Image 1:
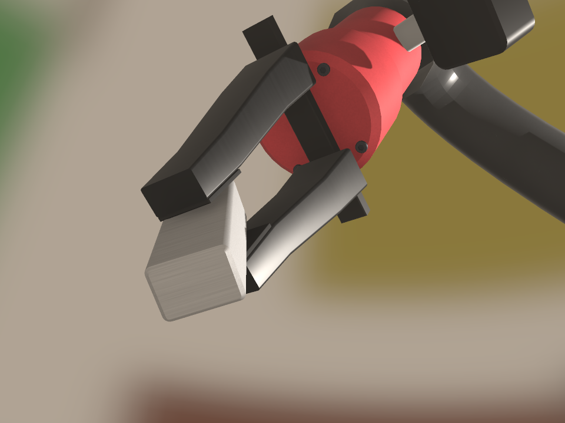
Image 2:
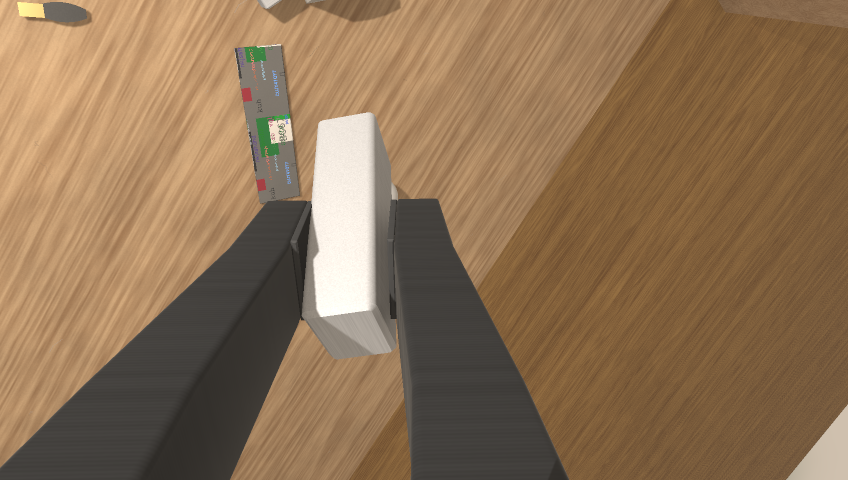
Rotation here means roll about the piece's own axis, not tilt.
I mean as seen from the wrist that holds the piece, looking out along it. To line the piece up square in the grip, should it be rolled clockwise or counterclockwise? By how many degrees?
clockwise, 10°

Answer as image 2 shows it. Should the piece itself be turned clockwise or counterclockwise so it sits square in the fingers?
clockwise
